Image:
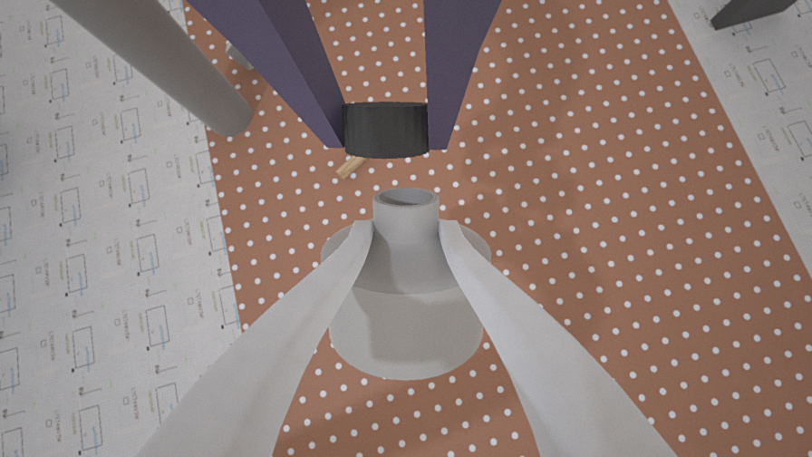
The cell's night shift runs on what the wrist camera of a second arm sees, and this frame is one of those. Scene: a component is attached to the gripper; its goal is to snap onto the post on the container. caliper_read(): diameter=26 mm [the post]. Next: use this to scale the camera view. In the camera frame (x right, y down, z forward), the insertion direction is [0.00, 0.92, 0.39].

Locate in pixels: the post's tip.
[406, 196]
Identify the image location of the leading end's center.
[387, 150]
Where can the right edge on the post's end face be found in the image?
[437, 196]
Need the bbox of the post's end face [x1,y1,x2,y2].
[374, 187, 437, 207]
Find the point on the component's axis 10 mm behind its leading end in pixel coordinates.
[387, 122]
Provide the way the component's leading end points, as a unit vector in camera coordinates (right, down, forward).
[0.00, 0.92, 0.39]
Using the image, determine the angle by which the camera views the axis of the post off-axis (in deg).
72
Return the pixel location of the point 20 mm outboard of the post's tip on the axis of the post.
[406, 144]
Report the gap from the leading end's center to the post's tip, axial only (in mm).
18
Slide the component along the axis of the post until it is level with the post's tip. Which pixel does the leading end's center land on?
[388, 195]
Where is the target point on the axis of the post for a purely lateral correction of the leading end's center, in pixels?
[406, 150]
